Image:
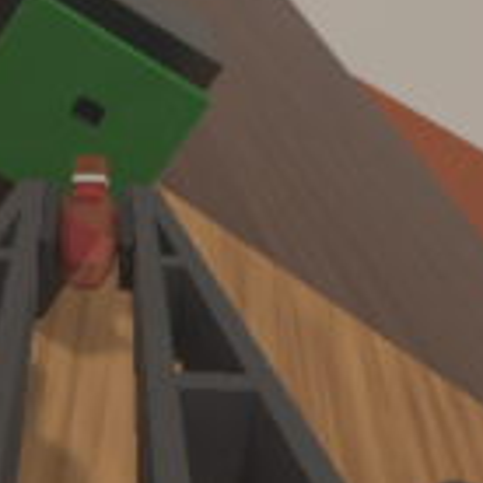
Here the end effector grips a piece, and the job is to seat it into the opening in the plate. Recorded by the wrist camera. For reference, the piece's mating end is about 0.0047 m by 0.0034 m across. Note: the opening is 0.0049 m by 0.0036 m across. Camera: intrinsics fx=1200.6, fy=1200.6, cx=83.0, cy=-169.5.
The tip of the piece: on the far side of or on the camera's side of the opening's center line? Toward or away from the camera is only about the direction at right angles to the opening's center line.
Far side
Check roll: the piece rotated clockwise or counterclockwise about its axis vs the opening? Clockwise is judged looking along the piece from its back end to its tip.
Counterclockwise
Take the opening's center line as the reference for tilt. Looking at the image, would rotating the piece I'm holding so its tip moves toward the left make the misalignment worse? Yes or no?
No
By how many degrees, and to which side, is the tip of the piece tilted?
2° to the right
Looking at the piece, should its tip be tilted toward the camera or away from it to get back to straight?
toward
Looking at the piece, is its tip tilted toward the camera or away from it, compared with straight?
away
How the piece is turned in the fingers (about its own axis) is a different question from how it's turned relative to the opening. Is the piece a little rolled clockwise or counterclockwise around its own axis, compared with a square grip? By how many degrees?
Unclear from this view: probably between 14 deg clockwise and 16 deg counterclockwise. A closer look or another angle would help.
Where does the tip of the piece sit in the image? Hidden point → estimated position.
[89, 164]
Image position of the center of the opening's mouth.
[88, 112]
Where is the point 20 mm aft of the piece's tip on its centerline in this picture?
[87, 221]
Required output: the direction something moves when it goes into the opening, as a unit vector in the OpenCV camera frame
[-0.03, -0.20, 0.98]
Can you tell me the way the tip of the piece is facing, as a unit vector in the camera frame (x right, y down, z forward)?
[0.02, -0.09, 1.00]
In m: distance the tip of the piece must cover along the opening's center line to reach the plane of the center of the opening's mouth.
0.0139 m
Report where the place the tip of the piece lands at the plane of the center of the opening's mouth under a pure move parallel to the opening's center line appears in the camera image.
[86, 123]
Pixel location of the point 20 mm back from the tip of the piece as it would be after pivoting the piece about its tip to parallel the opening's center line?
[94, 237]
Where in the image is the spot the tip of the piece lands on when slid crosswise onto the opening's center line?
[91, 152]
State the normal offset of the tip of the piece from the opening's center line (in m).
0.0019
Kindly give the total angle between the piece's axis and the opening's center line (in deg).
7
